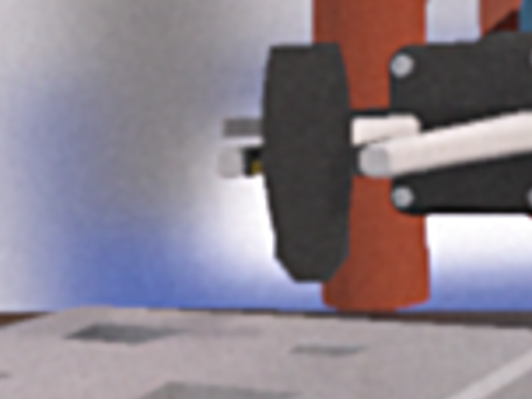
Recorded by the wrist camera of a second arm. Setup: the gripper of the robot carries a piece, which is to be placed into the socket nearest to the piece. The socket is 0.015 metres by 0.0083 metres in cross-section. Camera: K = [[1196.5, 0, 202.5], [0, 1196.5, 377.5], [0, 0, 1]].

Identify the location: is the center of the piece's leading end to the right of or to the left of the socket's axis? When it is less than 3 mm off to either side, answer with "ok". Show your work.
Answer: Tip at (311, 281), socket at (324, 348)
Gap along the axis ≈ 10.2 mm
Pushed straight in, it lands at (314, 337)
Its miss has a component of 9.0 px to the left
Scale that way ≈ 5.71 px/mm
Offset = 9.0 / 5.71 = 1.6 mm
=> ok

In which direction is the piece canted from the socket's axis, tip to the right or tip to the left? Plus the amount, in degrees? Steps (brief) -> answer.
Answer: Tip at (311, 281)
30 mm back along its center line: (307, 109)
If it were straight, that would be at (301, 109)
The difference has a component of 6.0 px to the right
At about 5.85 px/mm, that's 6.0 / 5.85 = 1.0 mm
Its upper end leans asin(1.0 / 30) = 2° that way, so its tip points to the left
=> left, 2 degrees

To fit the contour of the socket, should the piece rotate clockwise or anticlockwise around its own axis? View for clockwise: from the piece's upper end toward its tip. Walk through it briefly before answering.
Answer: Across its tip, its midline runs from (291, 282) to (331, 281)
Matched to the socket, that would run from (294, 280) to (328, 282)
So it's rolled about 29° anticlockwise
=> clockwise
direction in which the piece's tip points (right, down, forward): [0.05, 0.97, 0.23]
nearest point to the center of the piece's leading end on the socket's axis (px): (321, 290)
